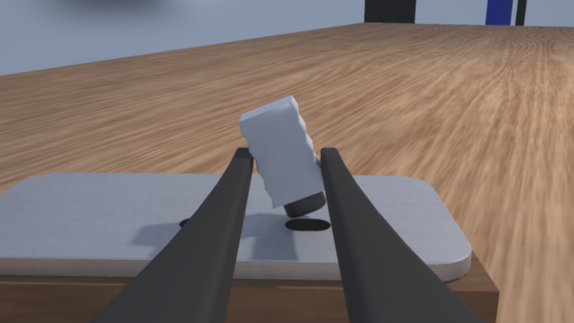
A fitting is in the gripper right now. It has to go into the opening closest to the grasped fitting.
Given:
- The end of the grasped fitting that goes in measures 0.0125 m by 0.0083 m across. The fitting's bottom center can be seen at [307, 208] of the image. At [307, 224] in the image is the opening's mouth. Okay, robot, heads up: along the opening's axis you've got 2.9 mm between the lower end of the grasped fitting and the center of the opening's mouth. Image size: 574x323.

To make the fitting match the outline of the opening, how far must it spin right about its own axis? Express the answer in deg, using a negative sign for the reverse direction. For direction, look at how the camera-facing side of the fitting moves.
-2

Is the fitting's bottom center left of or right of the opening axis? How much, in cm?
0.0 cm
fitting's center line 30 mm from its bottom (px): [269, 116]
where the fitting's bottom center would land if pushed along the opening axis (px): [307, 218]

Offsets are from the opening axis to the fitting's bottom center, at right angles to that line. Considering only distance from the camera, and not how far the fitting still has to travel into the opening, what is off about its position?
It is too far from the camera

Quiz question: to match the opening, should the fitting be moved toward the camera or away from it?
Toward it

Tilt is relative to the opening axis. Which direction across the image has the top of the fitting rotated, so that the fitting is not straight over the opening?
Left

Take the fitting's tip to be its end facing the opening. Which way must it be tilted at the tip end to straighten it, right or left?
left
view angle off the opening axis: 66°
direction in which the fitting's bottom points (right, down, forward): [0.37, 0.89, 0.27]
